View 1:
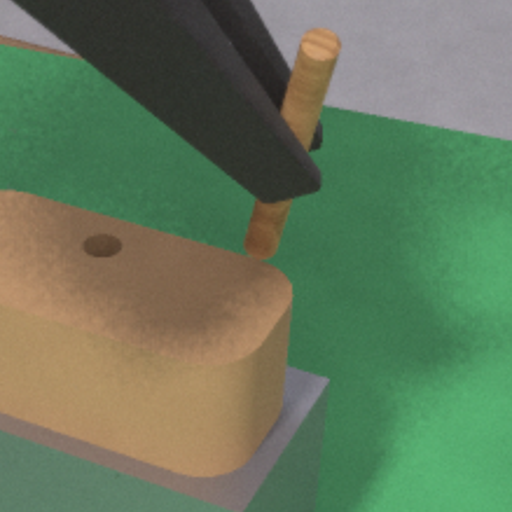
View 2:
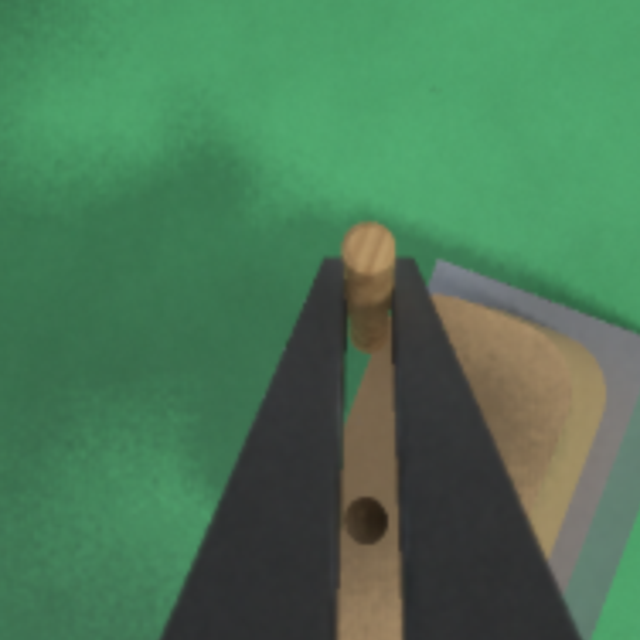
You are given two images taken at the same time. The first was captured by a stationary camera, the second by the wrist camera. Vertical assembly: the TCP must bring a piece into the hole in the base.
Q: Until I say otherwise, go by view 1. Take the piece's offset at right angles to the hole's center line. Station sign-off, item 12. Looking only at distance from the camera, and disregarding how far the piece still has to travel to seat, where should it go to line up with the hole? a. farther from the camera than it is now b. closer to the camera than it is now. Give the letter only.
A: a
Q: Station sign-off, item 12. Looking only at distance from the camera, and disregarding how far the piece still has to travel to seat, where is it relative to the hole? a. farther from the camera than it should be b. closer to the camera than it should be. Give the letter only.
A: b
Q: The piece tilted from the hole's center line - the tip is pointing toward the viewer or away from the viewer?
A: Away
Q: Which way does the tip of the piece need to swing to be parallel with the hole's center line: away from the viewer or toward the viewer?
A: Toward
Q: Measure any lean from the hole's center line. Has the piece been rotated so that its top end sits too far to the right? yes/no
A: yes
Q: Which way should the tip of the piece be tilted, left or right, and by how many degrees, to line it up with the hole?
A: Right, 5.8 degrees
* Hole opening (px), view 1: (102, 245)
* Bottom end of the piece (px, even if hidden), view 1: (259, 247)
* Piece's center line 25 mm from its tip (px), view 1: (282, 172)
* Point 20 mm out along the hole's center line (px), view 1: (102, 158)
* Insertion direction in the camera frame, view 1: [0.05, 0.71, 0.70]
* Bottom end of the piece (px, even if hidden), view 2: (369, 334)
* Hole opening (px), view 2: (366, 520)
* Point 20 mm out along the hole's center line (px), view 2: (318, 530)
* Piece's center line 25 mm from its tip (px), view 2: (368, 305)
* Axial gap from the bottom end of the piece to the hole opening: 2 mm
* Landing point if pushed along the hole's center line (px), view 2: (373, 335)
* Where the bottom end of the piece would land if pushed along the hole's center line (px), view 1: (259, 256)
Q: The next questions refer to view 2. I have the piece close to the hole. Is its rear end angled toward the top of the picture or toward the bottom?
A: Top
